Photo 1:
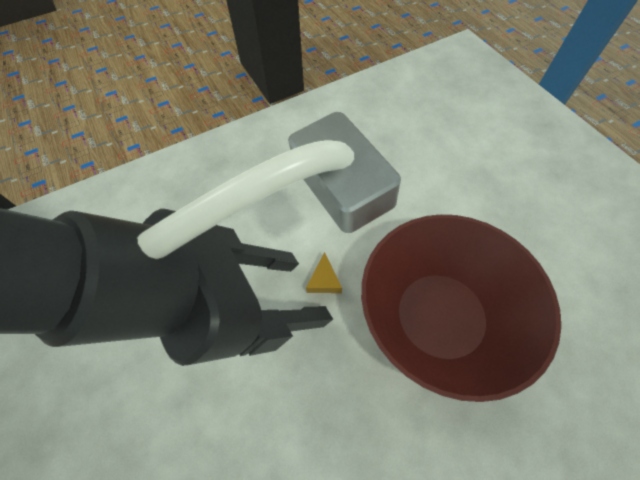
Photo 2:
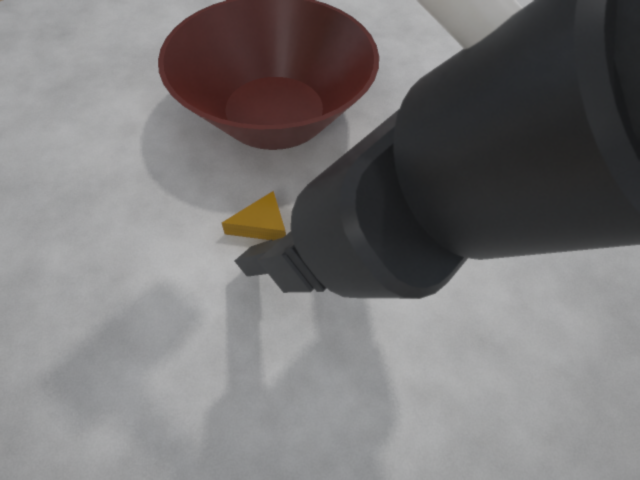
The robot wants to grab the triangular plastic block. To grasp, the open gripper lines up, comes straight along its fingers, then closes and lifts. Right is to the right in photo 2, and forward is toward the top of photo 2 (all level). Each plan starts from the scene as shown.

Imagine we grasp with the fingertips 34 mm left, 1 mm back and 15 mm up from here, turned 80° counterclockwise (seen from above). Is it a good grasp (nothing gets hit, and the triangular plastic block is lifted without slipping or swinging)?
No

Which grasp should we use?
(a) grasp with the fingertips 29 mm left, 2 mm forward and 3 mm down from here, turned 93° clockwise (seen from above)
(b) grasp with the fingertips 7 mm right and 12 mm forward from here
(a)

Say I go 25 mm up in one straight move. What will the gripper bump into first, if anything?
Nothing

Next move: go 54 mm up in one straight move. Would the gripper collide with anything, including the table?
No.
